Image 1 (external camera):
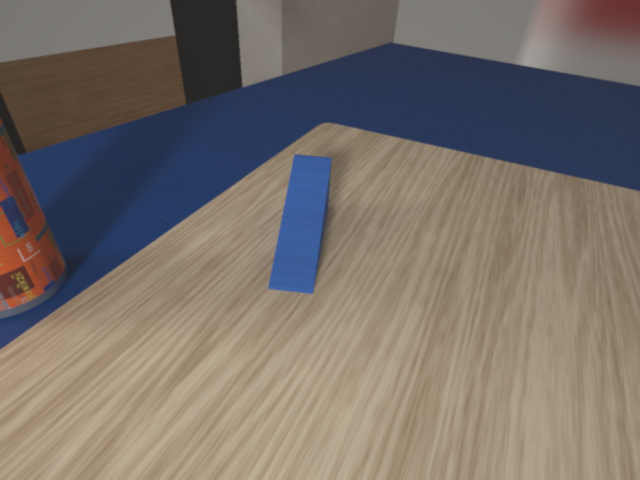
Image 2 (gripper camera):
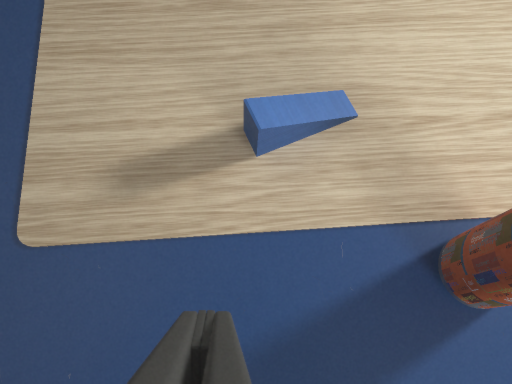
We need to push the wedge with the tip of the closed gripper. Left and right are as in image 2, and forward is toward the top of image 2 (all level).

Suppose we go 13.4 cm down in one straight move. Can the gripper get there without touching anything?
Yes
